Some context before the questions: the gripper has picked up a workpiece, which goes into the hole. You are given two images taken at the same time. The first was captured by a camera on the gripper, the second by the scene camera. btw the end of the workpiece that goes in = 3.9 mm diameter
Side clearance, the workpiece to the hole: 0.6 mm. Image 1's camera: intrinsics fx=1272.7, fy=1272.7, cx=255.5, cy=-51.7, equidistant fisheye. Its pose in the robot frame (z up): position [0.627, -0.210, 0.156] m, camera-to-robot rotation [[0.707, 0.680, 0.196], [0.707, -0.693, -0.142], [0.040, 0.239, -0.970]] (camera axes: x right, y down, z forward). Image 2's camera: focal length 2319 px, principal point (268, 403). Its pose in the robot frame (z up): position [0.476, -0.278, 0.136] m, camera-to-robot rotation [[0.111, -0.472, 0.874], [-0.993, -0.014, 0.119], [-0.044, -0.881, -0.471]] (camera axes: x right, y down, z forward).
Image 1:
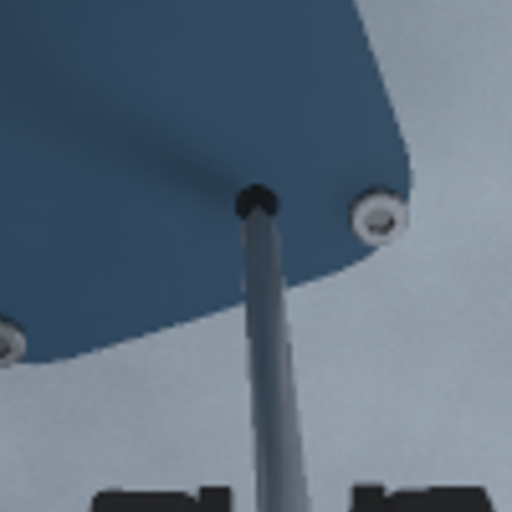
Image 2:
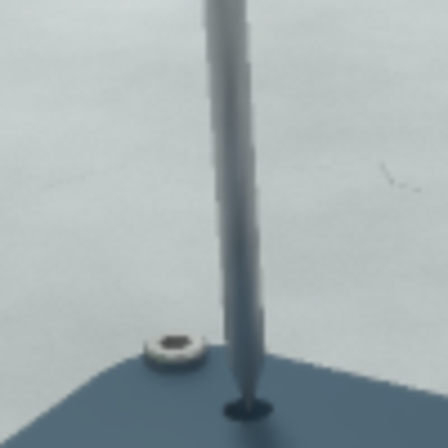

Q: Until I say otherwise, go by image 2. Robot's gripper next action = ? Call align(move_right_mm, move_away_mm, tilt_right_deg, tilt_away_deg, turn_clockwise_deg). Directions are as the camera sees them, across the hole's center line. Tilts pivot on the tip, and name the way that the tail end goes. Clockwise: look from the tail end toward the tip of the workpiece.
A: align(-0.1, -0.2, 0, 1, 0)
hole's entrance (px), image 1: (256, 205)
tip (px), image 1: (257, 207)
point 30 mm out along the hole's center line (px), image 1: (270, 347)
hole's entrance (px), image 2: (247, 410)
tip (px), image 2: (249, 407)
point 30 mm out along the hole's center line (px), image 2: (231, 122)
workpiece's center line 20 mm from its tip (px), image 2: (237, 221)
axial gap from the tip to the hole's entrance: 0 mm
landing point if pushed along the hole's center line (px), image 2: (249, 409)
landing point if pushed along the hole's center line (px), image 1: (257, 206)
